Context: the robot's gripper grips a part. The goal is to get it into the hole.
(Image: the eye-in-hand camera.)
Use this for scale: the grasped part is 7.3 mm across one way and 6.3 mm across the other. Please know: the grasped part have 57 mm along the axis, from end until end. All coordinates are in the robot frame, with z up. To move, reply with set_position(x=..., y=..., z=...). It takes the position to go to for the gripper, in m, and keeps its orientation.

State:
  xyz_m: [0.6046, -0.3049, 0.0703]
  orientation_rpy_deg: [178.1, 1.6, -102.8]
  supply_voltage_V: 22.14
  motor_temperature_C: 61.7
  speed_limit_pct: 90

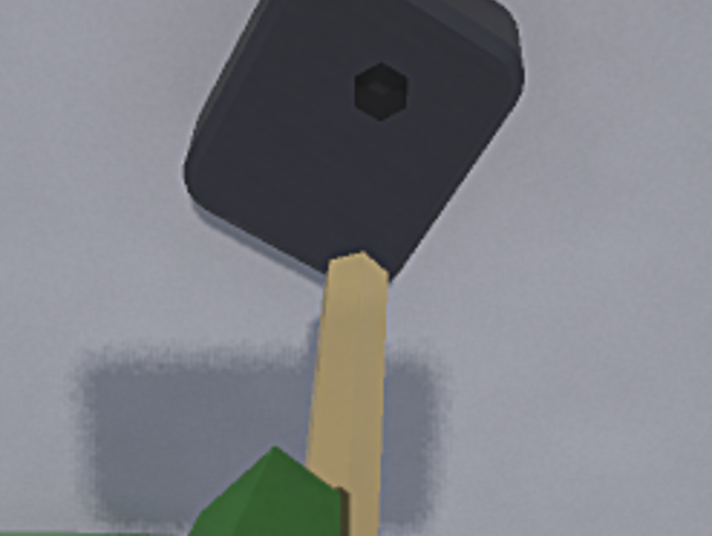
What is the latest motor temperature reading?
61.7 C
